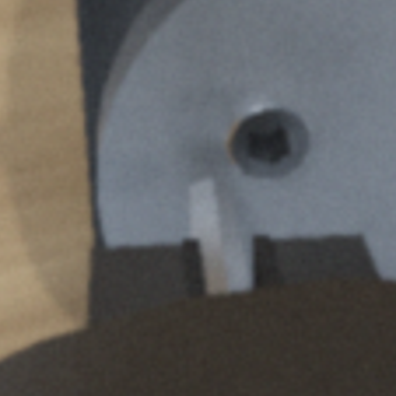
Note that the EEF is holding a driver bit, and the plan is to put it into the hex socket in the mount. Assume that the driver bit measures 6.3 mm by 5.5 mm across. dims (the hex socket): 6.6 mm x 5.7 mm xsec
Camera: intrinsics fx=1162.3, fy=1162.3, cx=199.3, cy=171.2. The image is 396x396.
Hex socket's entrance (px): x=270, y=144
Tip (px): x=209, y=195
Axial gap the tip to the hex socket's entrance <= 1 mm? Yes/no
Yes
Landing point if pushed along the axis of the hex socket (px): x=209, y=195
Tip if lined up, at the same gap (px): x=270, y=144
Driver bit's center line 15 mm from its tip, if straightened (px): x=219, y=263
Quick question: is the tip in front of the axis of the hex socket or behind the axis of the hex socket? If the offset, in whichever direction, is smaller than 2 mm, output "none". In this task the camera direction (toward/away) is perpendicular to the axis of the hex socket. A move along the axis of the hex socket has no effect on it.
Behind
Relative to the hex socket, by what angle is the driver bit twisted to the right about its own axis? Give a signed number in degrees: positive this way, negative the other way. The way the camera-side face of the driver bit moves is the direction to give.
+5
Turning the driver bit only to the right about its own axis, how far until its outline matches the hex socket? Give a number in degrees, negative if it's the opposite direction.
-5
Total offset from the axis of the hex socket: 10.7 mm
